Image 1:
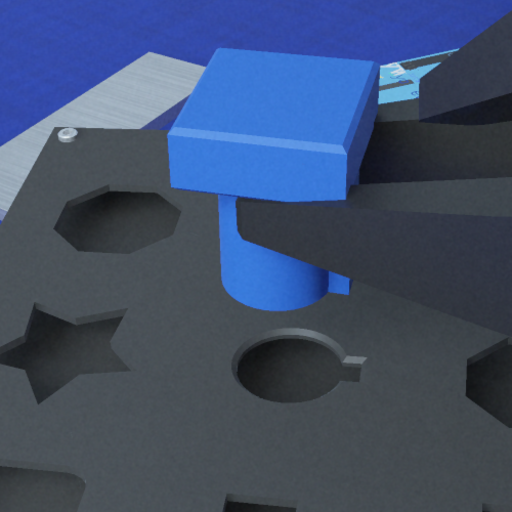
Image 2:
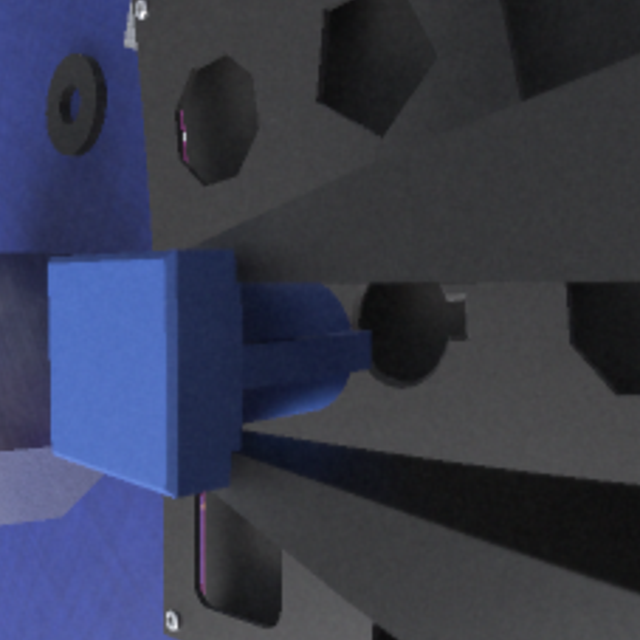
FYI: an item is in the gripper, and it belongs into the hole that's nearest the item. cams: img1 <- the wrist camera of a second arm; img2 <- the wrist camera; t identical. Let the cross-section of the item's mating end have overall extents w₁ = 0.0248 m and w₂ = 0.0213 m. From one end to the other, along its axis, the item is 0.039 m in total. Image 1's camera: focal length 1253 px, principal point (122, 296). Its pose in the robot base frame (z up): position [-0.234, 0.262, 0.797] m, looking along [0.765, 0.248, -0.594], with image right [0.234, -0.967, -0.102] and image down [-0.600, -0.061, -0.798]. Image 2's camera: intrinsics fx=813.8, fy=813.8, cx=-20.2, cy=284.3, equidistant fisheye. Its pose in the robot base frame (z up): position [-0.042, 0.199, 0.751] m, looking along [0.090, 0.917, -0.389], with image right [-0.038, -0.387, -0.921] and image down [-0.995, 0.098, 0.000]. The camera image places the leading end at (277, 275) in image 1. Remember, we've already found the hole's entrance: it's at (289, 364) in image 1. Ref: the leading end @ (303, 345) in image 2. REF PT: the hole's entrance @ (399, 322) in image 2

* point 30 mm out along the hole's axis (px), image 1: (285, 242)
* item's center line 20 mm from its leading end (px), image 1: (277, 187)
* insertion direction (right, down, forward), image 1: [0.10, 0.80, 0.59]
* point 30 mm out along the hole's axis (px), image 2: (283, 328)
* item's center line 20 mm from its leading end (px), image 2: (211, 355)
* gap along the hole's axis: 24.3 mm
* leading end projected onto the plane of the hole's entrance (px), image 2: (394, 339)
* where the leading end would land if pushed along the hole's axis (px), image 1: (281, 372)
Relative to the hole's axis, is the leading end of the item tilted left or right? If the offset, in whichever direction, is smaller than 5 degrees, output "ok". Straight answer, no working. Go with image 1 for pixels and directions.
ok
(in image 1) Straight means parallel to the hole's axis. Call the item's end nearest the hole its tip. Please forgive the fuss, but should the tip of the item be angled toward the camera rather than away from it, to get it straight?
Yes
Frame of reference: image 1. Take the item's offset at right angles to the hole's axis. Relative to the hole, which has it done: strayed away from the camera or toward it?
toward
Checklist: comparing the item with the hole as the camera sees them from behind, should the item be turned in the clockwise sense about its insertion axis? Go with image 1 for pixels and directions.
No
